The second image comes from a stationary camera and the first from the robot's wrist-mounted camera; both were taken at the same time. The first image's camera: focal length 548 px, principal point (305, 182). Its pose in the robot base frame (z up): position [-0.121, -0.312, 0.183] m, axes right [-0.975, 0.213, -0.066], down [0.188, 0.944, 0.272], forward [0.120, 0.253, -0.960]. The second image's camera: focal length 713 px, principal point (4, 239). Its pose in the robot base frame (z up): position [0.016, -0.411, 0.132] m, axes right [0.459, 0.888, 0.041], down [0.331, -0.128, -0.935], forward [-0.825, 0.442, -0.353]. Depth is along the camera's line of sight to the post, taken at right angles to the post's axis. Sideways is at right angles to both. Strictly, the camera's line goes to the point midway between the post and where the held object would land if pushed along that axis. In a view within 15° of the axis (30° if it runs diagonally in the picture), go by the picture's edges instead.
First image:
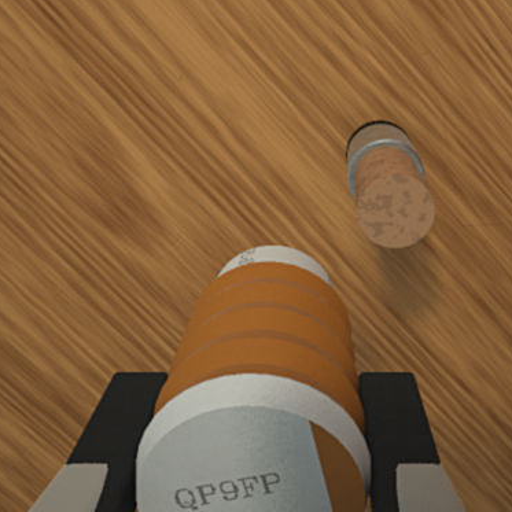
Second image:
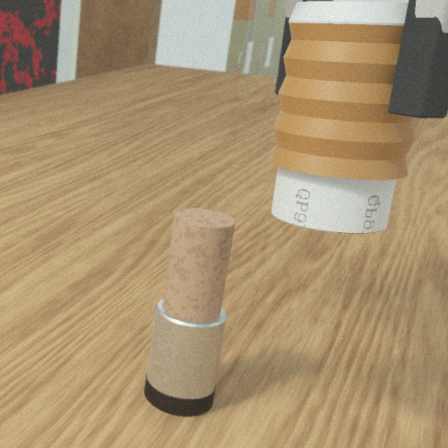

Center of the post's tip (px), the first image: (395, 212)
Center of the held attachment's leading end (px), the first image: (273, 301)
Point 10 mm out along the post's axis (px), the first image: (400, 228)
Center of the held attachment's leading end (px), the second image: (327, 219)
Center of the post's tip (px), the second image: (204, 217)
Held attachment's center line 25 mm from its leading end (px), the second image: (344, 118)
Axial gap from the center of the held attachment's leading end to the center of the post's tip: 7.5 mm
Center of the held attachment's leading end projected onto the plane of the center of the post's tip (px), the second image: (321, 247)
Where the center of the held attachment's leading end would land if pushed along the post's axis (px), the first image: (277, 285)
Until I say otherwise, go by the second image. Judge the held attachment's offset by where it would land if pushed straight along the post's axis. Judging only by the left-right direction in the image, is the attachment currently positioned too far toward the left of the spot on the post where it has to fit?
No
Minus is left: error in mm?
30.1 mm
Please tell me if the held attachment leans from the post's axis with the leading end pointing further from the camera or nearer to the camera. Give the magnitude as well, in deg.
Nearer, 3 deg
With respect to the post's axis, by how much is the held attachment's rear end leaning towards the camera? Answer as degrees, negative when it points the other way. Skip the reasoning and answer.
-3
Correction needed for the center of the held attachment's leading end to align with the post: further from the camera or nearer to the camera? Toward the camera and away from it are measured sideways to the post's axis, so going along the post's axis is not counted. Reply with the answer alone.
Further
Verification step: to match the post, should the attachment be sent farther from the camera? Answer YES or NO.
YES
